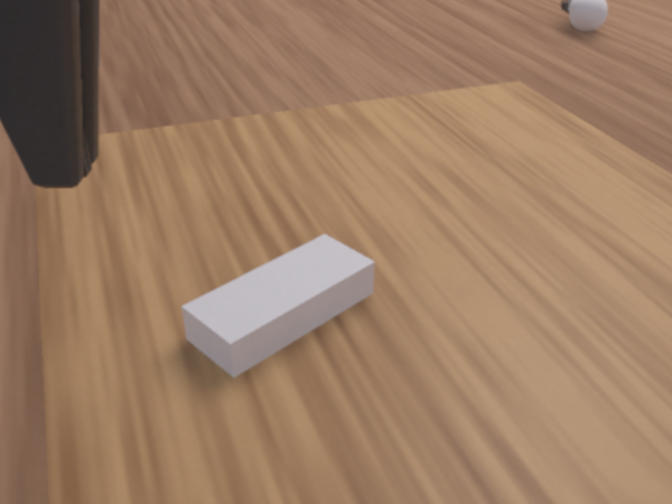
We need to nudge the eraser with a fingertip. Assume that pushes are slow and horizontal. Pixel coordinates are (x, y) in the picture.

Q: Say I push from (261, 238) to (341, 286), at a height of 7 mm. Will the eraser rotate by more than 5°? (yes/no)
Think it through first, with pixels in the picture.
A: In the picture, it goes mostly right.
The center of mass is at (283, 299).
The push's line passes above the center of mass.
Pushing right, above the center of mass, turns it clockwise.
Answer: yes
